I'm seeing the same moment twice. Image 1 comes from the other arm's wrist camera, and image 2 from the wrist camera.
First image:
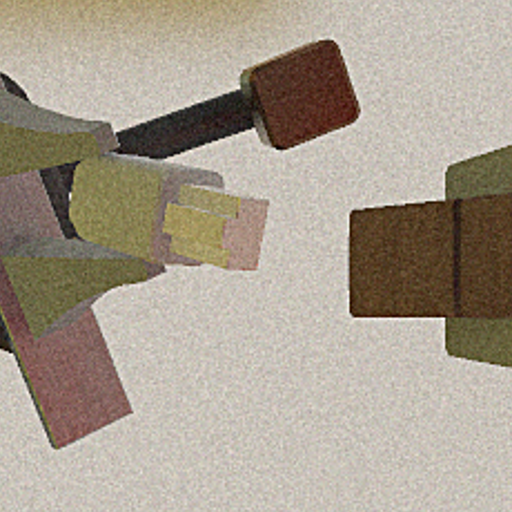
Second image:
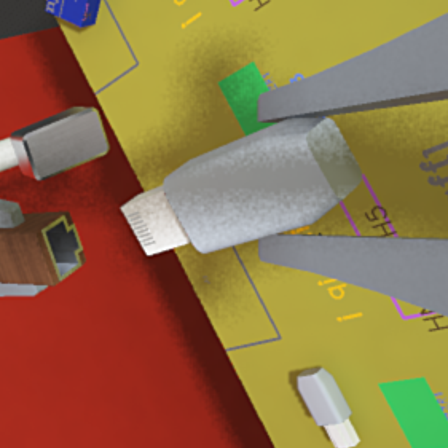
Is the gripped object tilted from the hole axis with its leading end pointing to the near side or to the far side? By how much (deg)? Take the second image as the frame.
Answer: far side, 6 degrees

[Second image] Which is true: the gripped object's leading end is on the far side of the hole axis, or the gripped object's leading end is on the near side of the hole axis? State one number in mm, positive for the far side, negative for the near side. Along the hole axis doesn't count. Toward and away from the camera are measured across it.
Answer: -3.4

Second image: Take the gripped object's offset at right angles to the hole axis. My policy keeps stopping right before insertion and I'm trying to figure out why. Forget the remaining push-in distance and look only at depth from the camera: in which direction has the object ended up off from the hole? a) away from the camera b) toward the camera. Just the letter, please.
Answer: b

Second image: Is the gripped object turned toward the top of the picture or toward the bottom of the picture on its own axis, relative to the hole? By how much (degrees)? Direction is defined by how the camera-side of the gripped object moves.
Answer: 0 degrees

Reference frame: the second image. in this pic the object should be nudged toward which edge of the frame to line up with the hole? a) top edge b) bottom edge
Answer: b
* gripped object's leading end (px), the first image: (249, 234)
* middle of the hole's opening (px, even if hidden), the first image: (382, 264)
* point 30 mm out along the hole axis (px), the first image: (229, 272)
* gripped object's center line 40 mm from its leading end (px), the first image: (105, 196)
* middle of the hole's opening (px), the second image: (61, 248)
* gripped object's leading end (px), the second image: (142, 225)
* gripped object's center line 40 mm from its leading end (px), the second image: (313, 165)
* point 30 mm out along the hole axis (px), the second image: (166, 247)
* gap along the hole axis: 26.6 mm
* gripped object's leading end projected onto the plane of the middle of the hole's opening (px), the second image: (51, 228)
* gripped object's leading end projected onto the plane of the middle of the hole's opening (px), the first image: (387, 222)

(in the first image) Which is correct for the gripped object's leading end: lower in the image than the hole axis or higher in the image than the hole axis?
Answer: higher

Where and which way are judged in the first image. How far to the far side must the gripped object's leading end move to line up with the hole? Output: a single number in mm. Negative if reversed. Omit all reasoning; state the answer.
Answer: -1.5

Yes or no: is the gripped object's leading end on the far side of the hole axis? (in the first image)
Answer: yes
